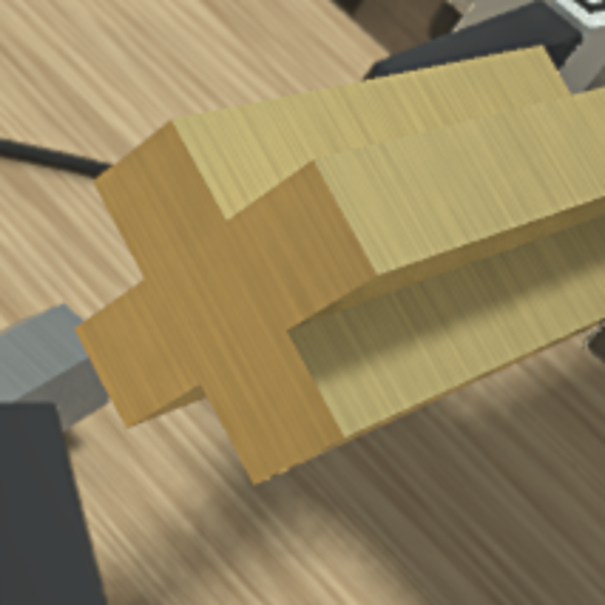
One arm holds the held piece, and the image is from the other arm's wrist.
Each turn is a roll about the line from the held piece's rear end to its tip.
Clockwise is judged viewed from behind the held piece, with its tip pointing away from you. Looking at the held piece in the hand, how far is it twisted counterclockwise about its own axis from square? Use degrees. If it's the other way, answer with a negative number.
19
